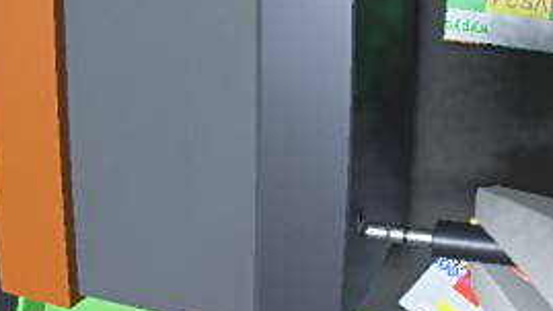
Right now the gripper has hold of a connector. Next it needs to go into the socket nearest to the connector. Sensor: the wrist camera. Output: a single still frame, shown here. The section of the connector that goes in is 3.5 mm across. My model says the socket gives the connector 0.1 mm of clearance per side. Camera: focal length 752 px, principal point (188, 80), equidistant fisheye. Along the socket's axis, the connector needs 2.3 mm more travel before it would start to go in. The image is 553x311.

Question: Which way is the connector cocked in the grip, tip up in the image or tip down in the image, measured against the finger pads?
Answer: Up
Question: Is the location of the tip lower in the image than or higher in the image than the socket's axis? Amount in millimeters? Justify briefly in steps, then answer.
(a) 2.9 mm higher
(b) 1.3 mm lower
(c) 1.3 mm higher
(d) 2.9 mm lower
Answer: Tip at (366, 229), socket at (361, 214)
Gap along the axis ≈ 2.3 mm
Pushed straight in, it lands at (355, 228)
Its miss has a component of 14.3 px down in the image
Scale that way ≈ 4.9 px/mm
Offset = 14.3 / 4.9 = 2.9 mm
Final answer: d
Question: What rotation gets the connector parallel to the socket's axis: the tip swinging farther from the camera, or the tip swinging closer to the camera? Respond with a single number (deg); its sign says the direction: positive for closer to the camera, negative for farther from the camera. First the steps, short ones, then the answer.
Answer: If it were straight, the connector would be seen about 80° from end-on
It's seen about 80° from end-on
Its tail end leans 80 - 80 = 0°
Final answer: 0
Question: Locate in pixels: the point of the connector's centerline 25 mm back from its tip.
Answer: (489, 244)
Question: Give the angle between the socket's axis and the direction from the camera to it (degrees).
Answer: 79°
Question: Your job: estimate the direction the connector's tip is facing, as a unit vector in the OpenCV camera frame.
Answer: [-0.91, -0.07, 0.42]
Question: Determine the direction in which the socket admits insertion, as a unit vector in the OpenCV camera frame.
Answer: [-0.90, -0.06, 0.42]
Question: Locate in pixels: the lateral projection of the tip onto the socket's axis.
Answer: (372, 216)
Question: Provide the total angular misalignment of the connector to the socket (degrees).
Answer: 1°
